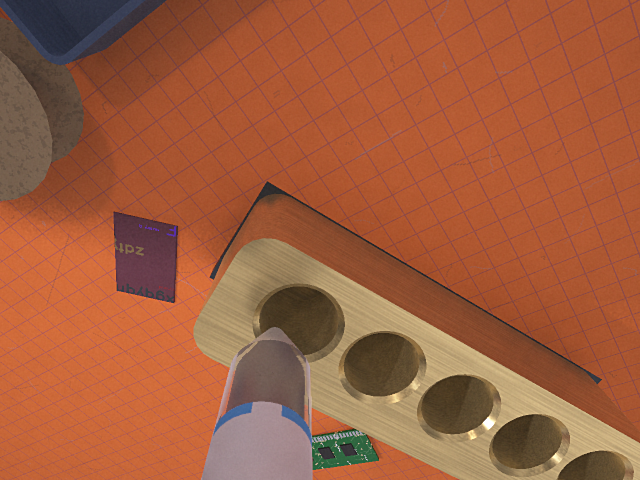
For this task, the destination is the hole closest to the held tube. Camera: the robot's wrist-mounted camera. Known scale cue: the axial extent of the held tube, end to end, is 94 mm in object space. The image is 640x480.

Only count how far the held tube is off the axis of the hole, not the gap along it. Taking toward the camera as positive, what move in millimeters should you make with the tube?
4.2 mm
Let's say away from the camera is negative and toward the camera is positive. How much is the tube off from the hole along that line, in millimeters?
-4.2 mm
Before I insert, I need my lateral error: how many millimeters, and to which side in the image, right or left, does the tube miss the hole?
7.7 mm, left
